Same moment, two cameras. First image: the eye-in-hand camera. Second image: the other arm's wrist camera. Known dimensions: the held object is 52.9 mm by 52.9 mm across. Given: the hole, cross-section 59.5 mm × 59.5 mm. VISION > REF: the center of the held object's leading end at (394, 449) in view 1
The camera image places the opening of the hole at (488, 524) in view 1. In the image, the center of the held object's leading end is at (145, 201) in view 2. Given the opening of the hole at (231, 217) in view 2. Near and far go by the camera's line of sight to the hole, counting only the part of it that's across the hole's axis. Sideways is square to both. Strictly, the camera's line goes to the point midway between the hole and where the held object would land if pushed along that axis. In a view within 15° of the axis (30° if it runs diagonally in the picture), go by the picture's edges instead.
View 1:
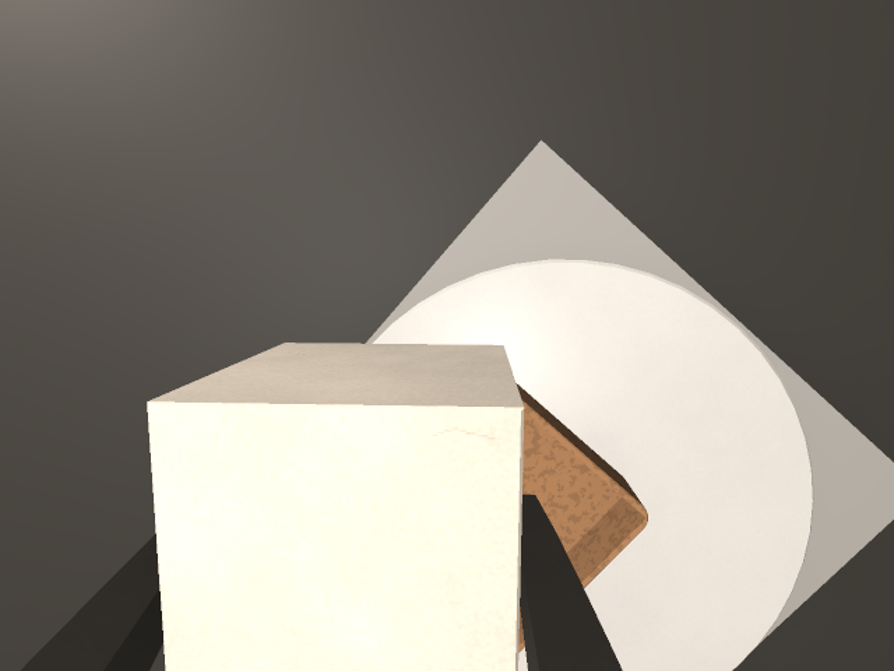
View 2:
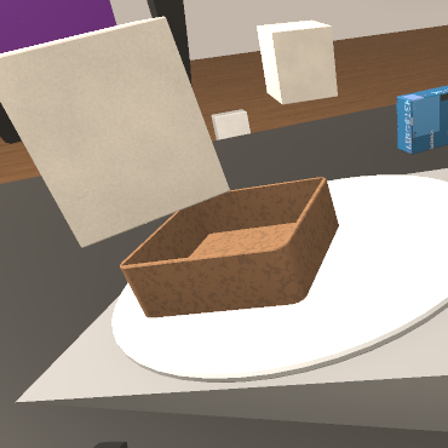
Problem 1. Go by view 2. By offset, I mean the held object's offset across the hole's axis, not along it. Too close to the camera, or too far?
Too far.
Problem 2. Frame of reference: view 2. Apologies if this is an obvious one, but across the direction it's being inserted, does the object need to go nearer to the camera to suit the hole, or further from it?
nearer
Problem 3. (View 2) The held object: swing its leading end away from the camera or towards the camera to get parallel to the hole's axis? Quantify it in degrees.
0°
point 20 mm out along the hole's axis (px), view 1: (490, 564)
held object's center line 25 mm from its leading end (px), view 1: (377, 489)
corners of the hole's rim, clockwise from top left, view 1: (479, 371), (646, 518), (497, 667), (334, 531)
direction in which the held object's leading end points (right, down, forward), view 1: [0.04, -0.13, 0.99]
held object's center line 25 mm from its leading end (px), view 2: (115, 138)
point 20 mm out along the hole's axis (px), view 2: (212, 167)
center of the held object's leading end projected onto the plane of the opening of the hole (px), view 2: (156, 225)
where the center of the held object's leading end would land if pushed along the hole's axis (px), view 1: (400, 436)
